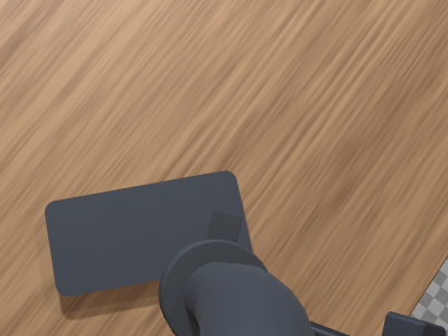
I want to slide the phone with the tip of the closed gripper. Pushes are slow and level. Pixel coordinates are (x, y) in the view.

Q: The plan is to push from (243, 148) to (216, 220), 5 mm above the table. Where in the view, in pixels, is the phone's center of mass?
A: (147, 232)

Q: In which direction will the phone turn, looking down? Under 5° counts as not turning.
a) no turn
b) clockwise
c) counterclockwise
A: b
